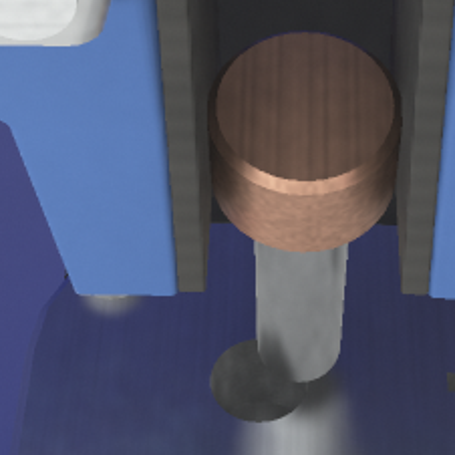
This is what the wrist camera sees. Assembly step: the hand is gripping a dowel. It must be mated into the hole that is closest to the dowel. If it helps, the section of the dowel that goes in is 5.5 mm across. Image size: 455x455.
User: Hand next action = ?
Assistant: Tilt the dowel's tail end 10.4 deg further from the camera, pivoting on its leading end. Move the dowel 3 mm to the left and 1 mm nearer to the camera. Then push it straight in.
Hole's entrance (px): [259, 379]
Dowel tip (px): [298, 343]
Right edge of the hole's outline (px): [308, 379]
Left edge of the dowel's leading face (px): [257, 343]
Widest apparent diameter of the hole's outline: 98 px
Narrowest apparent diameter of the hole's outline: 83 px
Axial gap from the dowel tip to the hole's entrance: 2 mm
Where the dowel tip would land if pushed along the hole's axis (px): [298, 364]
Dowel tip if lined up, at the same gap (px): [259, 359]
